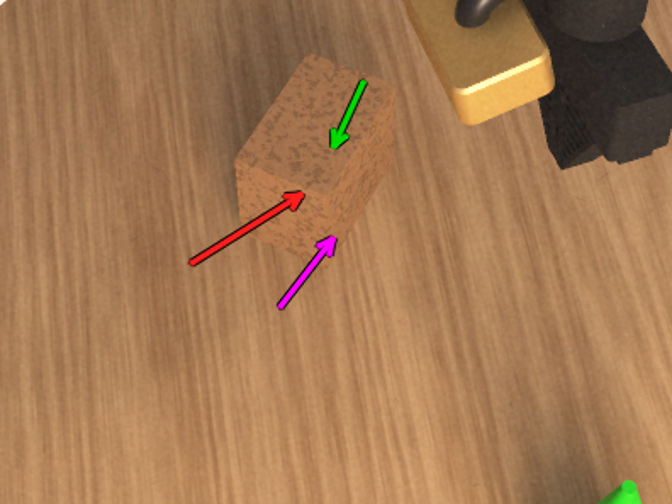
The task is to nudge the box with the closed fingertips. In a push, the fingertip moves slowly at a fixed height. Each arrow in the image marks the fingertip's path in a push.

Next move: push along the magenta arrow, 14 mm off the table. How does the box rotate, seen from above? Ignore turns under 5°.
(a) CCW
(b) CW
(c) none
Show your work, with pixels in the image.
The push goes from [280, 306] to [332, 239].
In the image, it goes mostly up.
The center of mass is at [317, 159]. Projected to the push's height, it's at [318, 180].
The push's line passes right of the center of mass.
Pushing up, right of the center of mass, turns it counterclockwise.
Answer: a
